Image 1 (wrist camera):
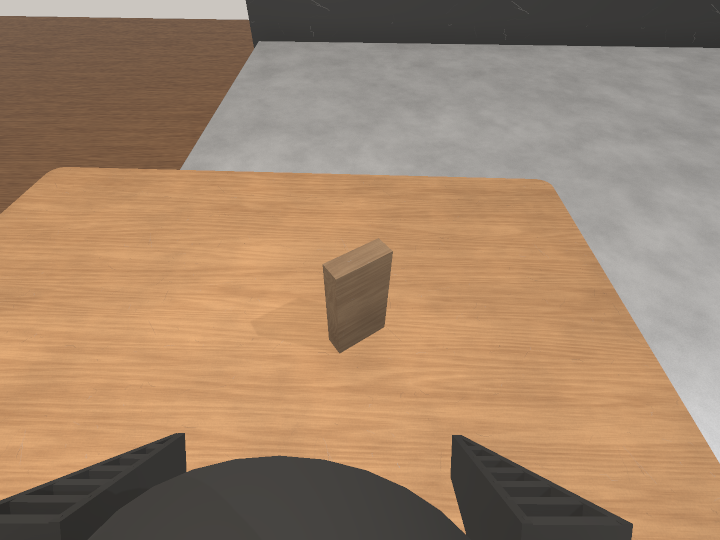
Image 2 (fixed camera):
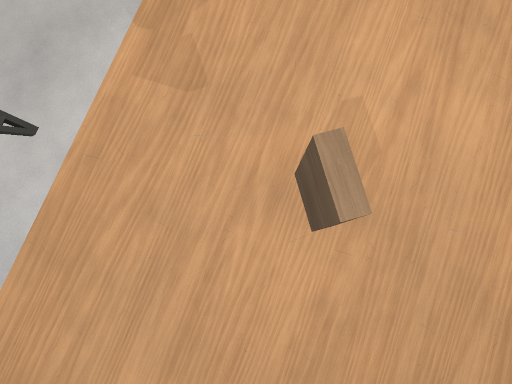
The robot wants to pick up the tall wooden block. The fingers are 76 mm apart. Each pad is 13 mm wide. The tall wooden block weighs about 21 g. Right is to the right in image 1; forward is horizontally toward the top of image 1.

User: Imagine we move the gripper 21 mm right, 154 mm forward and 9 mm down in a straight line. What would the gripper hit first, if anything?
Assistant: Nothing
